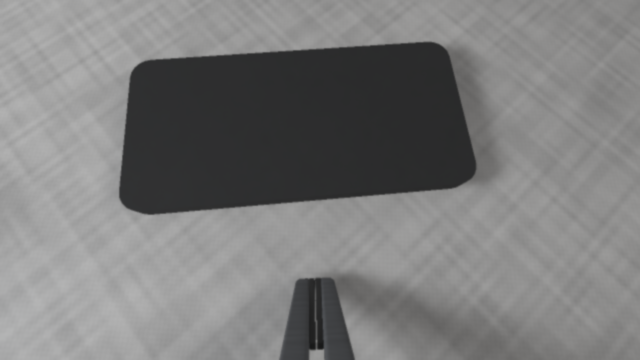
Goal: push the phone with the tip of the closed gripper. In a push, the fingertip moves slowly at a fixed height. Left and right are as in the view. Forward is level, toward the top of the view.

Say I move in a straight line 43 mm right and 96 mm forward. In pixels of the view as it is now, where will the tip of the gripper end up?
[398, 85]

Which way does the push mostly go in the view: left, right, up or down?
up

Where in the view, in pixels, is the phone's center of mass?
[297, 122]

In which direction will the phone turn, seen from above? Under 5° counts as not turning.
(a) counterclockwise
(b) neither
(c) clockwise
a
